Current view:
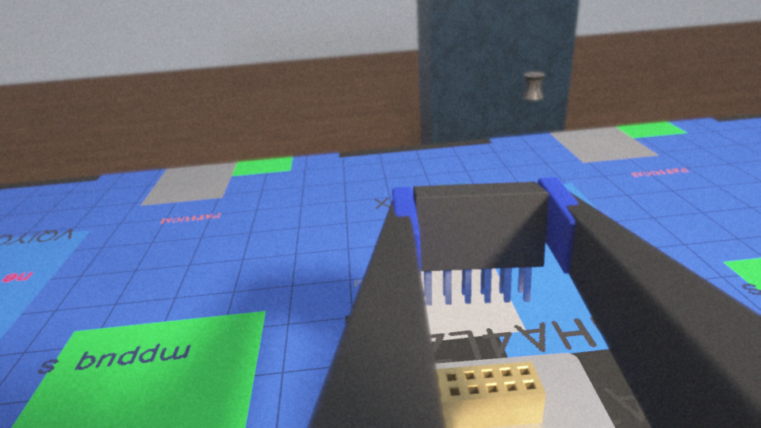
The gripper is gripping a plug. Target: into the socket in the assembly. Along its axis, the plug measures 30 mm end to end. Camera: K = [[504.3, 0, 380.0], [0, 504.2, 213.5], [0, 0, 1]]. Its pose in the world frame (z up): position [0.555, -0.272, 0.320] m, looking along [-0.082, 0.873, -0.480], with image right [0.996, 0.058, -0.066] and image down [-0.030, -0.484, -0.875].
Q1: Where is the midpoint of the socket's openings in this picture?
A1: (480, 381)

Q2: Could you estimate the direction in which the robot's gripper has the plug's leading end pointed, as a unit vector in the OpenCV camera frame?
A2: [0.04, 0.95, 0.30]

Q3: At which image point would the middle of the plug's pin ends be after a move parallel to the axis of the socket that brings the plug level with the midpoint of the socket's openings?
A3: (473, 360)

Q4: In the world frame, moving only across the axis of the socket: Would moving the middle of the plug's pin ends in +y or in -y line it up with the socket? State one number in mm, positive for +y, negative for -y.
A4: -8

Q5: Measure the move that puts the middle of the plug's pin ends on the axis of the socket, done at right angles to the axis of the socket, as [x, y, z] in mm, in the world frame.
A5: [1.1, -7.7, 0.0]

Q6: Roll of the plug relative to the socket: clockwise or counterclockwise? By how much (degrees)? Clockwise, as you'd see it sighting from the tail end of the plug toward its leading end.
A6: clockwise, 2°

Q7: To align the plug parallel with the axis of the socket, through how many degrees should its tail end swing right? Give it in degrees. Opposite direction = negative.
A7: 1

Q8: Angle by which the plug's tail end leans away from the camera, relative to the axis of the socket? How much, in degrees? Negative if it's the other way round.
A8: 11

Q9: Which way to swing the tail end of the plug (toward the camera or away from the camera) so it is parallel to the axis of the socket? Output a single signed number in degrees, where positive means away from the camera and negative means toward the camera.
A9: -11

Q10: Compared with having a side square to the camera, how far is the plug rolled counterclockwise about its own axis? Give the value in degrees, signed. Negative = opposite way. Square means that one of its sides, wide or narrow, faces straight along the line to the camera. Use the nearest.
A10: 11

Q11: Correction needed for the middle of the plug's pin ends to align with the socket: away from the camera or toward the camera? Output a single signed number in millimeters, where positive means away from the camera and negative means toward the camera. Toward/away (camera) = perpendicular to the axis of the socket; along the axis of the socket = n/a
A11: -7

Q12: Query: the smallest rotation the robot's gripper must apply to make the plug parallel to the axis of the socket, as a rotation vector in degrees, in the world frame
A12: [11, -1, 0]
